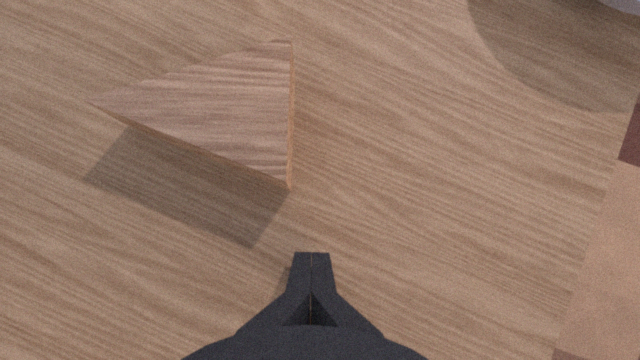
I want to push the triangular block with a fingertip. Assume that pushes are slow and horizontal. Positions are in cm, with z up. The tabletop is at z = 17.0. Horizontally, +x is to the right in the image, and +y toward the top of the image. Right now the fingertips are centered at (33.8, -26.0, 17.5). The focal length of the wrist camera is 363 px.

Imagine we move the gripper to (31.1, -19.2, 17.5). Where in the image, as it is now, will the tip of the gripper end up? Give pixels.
(253, 124)

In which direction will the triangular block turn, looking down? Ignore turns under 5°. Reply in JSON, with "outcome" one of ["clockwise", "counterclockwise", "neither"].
{"outcome": "counterclockwise"}

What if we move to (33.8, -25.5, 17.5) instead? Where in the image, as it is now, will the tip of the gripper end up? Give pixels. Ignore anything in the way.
(311, 261)

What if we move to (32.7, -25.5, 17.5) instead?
(287, 260)
